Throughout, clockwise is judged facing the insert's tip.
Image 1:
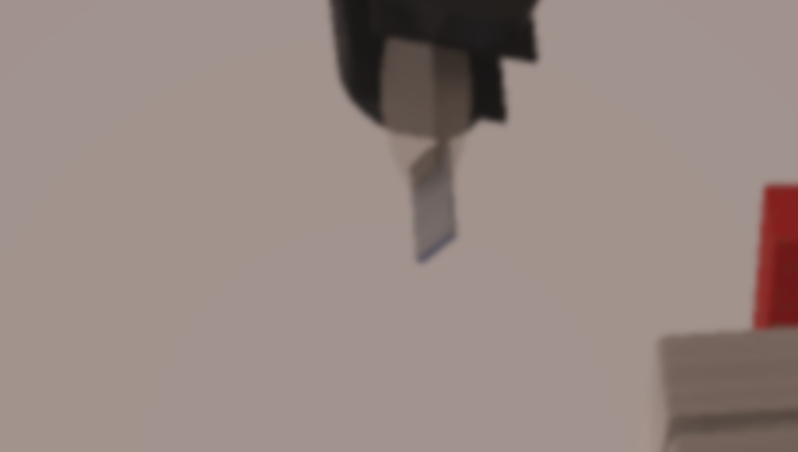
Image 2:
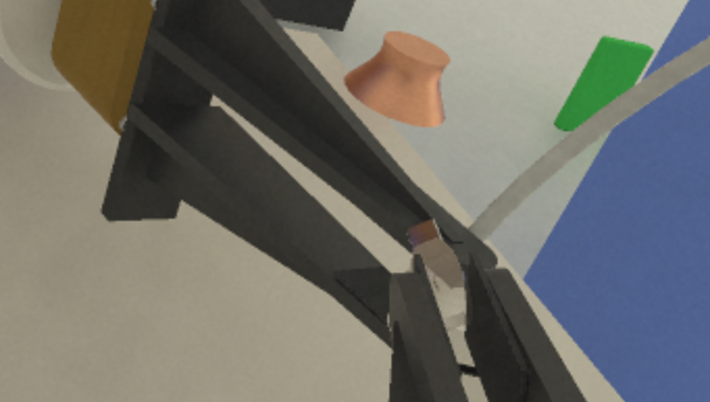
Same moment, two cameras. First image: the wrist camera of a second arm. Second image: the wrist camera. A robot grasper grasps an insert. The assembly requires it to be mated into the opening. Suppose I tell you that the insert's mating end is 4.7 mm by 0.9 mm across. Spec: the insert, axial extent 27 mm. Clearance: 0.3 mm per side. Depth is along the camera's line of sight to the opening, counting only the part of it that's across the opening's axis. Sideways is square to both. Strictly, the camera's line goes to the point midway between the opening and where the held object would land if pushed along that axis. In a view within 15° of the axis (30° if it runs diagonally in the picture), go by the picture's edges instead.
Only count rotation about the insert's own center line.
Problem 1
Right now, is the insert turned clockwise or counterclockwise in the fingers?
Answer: Clockwise
